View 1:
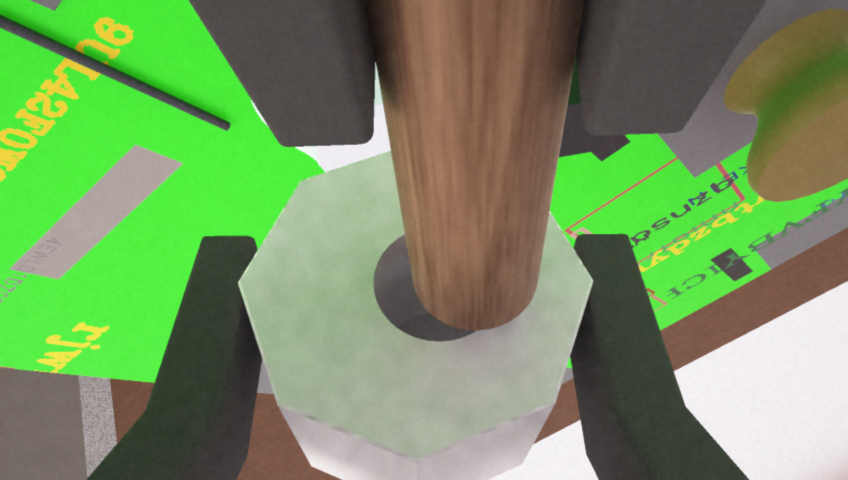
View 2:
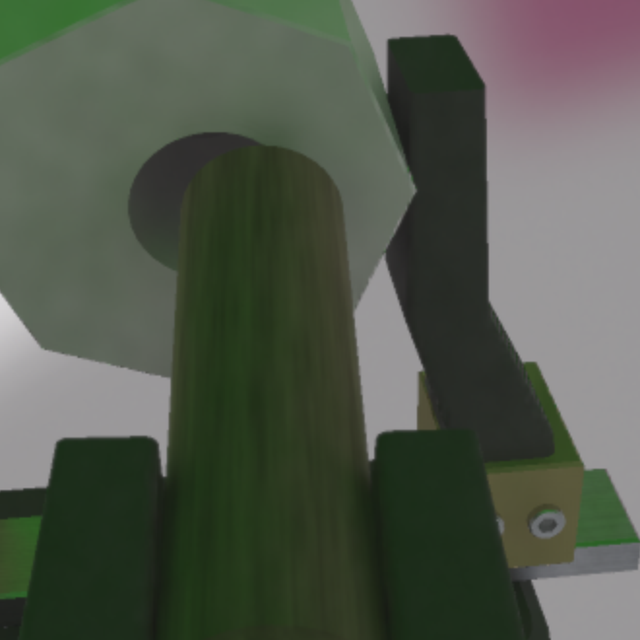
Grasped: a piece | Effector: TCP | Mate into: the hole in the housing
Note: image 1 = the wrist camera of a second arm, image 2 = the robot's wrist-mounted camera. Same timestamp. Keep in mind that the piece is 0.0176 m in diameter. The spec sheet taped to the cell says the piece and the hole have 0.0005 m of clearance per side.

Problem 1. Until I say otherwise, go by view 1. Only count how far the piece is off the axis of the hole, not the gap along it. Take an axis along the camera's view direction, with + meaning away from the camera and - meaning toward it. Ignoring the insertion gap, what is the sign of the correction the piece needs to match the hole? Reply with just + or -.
-
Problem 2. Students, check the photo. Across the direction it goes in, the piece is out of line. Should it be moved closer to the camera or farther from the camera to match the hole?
Closer
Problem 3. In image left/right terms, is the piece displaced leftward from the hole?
No
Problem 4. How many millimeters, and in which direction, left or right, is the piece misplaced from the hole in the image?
5.2 mm, right
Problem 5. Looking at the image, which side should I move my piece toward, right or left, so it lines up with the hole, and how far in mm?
Left, 5.2 mm
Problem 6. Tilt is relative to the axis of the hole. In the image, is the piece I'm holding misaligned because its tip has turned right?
Yes
